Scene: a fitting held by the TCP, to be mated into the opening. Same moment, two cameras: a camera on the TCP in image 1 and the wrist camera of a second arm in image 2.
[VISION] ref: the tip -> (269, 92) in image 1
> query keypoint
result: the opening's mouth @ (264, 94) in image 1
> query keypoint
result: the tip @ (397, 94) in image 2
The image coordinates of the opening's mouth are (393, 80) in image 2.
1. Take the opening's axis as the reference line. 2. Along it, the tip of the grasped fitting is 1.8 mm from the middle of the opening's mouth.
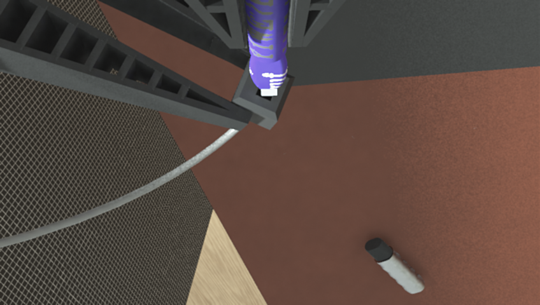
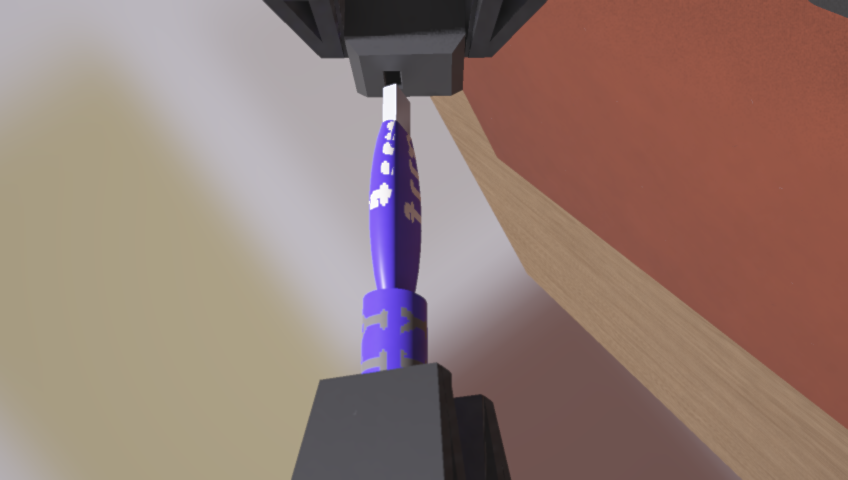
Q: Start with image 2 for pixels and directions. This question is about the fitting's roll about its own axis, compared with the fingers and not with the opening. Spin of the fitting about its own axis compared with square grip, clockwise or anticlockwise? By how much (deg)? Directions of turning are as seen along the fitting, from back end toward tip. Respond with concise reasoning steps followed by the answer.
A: Across its tip, its midline runs from (391, 96) to (403, 92)
Square in the fingers, that would run from (391, 96) to (403, 92)
So it's rolled about 0°
=> 0°
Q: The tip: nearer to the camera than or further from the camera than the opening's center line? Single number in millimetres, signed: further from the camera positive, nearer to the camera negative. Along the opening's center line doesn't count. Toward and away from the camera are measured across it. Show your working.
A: Image 2: tip at (397, 94), opening at (393, 80)
Image 1: tip at (269, 92), opening at (264, 94)
Let g be the gap along the axis, d the offset away from image 2's camera, and s the offset to the right in image 2
s ≈ 0.6 mm
In image 2 it looks 2.0 mm out along the axis: 0.89 g + 0.47 d = 2.0
In image 1 it looks 0.9 mm across the axis (right is positive): 1.0 d - 0.08 s = 0.9
Solving: g = 1.7 mm, d = 0.9 mm
=> 0.9
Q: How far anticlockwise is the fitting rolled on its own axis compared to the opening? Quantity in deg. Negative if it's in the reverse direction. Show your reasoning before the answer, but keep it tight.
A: Across its tip, its midline runs from (391, 96) to (403, 92)
Matched to the opening, that would run from (390, 94) to (404, 94)
So it's rolled about 23° anticlockwise
=> 23
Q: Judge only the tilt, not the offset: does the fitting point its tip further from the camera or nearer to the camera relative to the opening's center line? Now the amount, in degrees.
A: further, 11°
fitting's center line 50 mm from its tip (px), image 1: (267, 13)
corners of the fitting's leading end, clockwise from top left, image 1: (261, 89), (276, 89), (276, 95), (261, 95)
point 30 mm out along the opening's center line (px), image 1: (283, 63)
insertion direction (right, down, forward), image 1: [-0.17, 0.15, 0.97]
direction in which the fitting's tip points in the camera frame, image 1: [0.01, 0.22, 0.97]
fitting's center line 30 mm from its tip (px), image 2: (395, 287)
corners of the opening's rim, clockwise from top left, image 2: (384, 71), (399, 71), (401, 88), (386, 88)
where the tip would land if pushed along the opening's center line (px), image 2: (397, 83)
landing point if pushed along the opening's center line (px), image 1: (268, 94)
